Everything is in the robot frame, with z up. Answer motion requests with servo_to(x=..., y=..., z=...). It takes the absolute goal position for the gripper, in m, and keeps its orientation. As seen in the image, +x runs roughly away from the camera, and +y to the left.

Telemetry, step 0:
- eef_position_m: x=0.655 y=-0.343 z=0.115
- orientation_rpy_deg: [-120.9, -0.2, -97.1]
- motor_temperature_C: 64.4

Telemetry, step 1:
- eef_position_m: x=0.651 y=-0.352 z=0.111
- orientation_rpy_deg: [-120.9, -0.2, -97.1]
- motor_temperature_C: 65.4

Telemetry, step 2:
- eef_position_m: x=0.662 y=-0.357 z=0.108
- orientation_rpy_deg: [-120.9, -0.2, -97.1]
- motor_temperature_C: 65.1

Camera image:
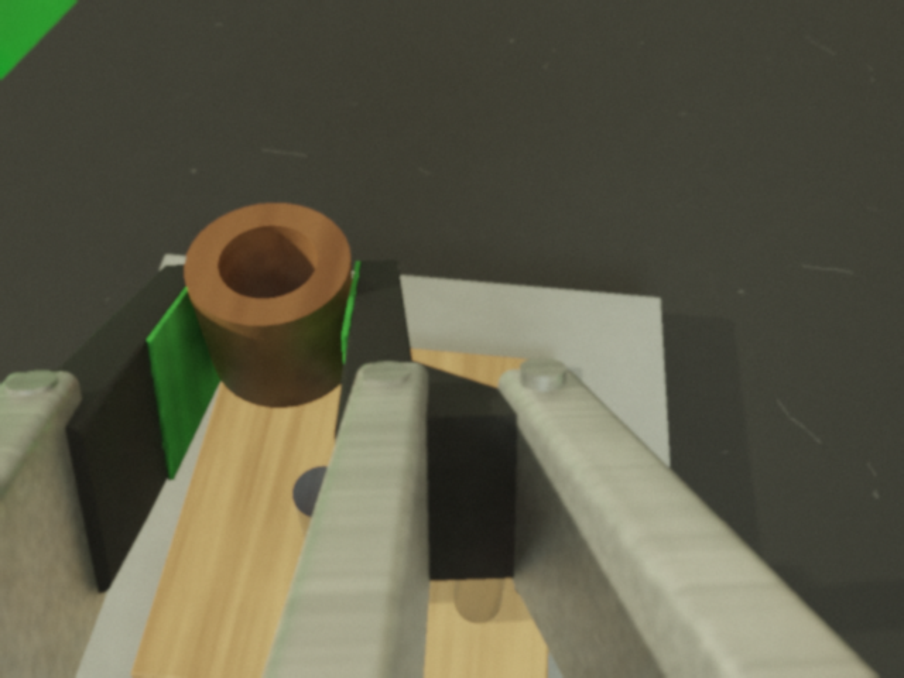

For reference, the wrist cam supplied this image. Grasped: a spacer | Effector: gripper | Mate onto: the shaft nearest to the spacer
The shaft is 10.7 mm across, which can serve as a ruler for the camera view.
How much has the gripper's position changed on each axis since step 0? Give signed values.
x=0.007 y=-0.014 z=-0.007

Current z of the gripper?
0.108
